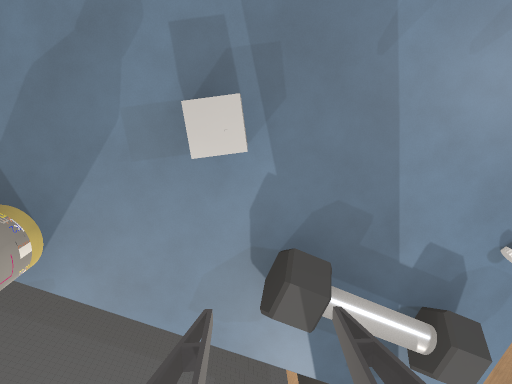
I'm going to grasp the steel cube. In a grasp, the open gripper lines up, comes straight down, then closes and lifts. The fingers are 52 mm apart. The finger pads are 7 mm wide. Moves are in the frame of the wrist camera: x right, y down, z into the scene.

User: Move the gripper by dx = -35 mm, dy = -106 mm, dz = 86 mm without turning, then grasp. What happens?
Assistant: It's held firmly, and lifts cleanly.

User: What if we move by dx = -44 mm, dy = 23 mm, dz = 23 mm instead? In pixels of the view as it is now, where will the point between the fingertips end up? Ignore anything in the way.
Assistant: [183, 343]

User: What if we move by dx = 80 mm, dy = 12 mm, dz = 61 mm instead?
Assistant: [398, 298]

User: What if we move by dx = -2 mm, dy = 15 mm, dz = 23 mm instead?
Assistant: [266, 327]

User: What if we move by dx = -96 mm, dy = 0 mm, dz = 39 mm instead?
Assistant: [94, 288]

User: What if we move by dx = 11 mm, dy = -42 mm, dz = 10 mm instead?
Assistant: [296, 215]

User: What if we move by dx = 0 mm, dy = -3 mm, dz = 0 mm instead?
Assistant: [272, 308]

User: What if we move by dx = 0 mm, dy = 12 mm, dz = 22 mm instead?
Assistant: [270, 322]

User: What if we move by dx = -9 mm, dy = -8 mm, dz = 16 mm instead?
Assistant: [253, 285]
